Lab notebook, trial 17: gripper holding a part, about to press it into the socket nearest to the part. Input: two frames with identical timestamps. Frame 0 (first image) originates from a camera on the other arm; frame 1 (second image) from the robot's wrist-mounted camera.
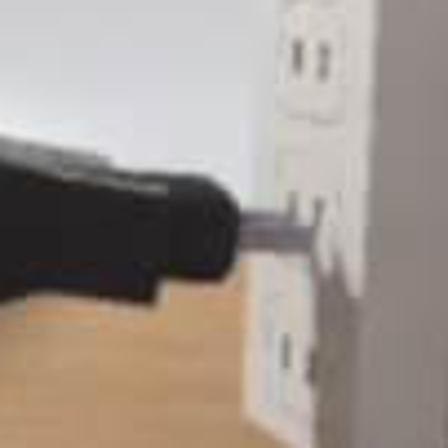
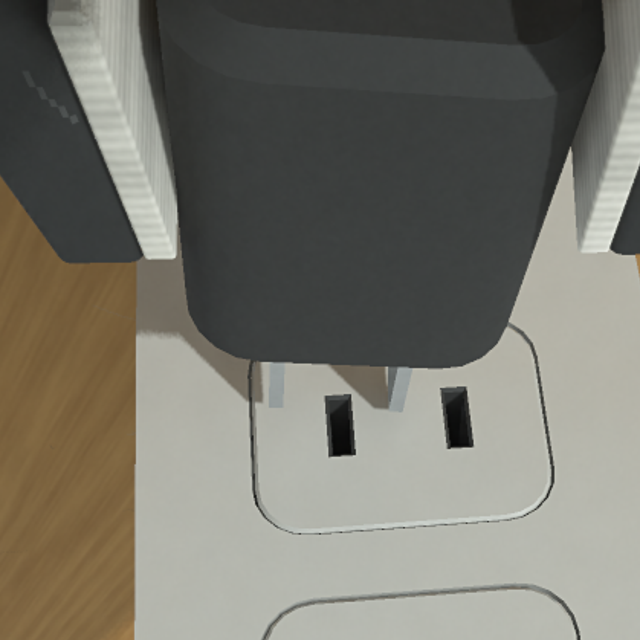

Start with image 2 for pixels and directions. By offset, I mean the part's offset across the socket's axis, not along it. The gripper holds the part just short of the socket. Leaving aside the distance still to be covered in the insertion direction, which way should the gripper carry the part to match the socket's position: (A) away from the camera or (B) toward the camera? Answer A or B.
B
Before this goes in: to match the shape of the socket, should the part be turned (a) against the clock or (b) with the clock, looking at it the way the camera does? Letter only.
a
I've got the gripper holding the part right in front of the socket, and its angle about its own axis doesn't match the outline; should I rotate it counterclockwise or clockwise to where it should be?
Rotate it 3° counterclockwise.
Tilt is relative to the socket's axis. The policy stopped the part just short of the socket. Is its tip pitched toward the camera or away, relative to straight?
Its tip is pitched away from the camera.
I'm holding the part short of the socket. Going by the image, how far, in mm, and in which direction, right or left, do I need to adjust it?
6.6 mm, right
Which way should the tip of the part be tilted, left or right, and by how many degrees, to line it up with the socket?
Right, 6 degrees
